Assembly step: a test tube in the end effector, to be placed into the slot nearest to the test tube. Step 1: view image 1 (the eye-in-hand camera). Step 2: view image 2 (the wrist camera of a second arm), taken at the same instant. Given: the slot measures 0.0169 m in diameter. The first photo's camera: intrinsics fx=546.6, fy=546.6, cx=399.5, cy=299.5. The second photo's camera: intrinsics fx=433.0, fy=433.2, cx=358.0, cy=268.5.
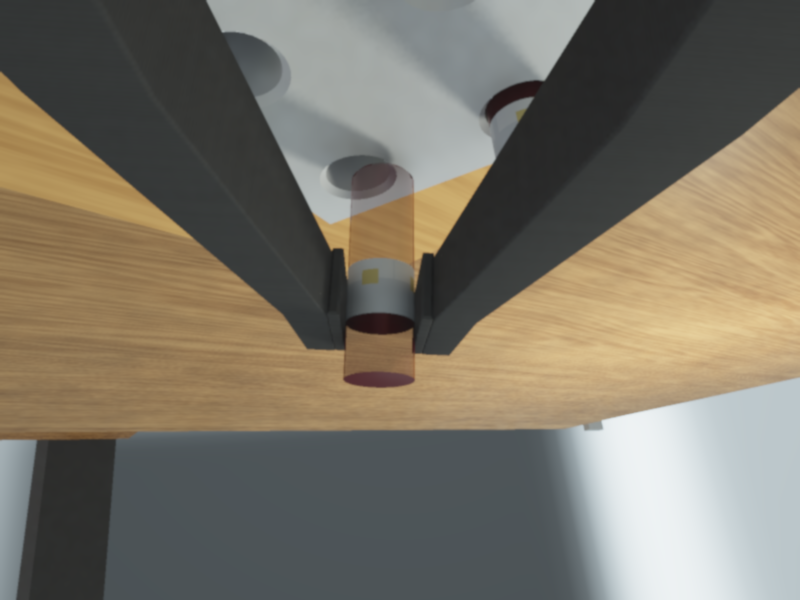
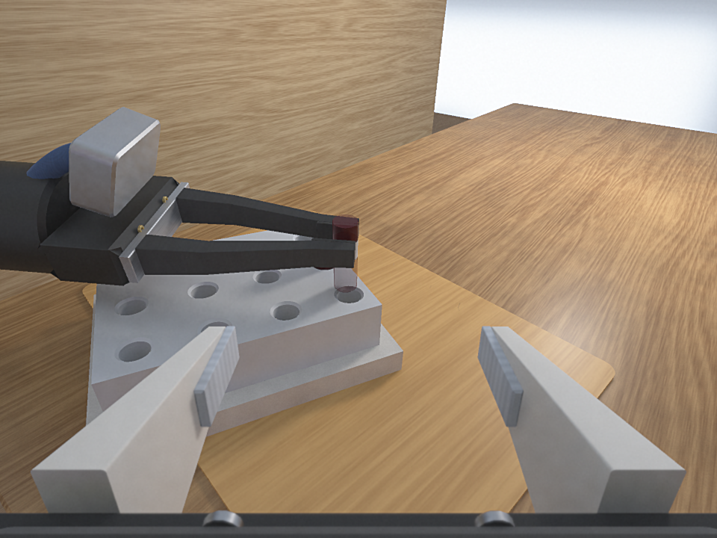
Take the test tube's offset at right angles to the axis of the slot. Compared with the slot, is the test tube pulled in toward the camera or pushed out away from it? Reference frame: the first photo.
Pulled in

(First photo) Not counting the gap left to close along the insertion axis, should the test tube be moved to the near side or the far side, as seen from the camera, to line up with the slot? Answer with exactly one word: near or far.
far

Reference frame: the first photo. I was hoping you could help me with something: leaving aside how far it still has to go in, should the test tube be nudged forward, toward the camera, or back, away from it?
back

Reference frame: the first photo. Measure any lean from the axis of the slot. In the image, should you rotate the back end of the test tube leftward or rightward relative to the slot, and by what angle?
Rightward, 6°

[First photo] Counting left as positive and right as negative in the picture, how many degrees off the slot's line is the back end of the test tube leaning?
6°

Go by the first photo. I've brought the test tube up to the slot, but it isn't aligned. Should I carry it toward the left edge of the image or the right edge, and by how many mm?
The left edge, 6 mm
